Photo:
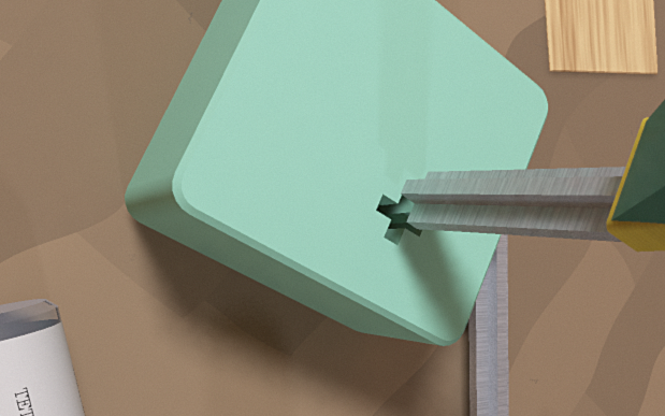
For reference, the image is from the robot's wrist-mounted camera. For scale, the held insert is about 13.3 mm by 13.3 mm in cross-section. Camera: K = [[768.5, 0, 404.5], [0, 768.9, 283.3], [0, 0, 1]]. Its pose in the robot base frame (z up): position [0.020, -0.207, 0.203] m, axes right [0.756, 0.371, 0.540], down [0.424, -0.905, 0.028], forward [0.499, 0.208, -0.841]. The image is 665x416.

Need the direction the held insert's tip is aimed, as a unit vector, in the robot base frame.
[-0.14, 0.01, -0.99]
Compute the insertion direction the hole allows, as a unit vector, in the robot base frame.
[0.00, 0.00, -1.00]
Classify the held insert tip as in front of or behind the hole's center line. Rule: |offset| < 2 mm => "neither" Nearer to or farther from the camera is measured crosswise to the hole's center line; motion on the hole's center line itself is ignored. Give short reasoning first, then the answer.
Tip at (420, 200), hole at (401, 215)
Gap along the axis ≈ 7.2 mm
Pushed straight in, it lands at (404, 202)
Its miss has a component of 3.8 px away from the viewer
Scale that way ≈ 3.44 px/mm
Offset = 3.8 / 3.44 = 1.1 mm
=> neither
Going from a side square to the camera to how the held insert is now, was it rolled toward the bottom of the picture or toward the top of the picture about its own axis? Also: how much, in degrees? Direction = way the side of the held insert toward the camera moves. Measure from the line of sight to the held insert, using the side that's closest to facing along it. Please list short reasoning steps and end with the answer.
Across its tip, its midline runs from (411, 222) to (429, 178)
Square to the camera, that would run from (419, 225) to (420, 175)
So it's rolled about 28° toward the top of the picture
=> 28° up
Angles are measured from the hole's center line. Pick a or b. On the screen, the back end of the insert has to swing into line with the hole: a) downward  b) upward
b
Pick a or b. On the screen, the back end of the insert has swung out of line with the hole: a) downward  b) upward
a
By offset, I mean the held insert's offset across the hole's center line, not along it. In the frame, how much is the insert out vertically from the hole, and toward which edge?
3.2 mm, toward the top edge
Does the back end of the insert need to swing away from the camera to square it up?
No
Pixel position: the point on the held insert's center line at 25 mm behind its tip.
(497, 201)
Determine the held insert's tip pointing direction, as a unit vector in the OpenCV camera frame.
[-0.63, -0.10, 0.77]
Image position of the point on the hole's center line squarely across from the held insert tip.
(417, 214)
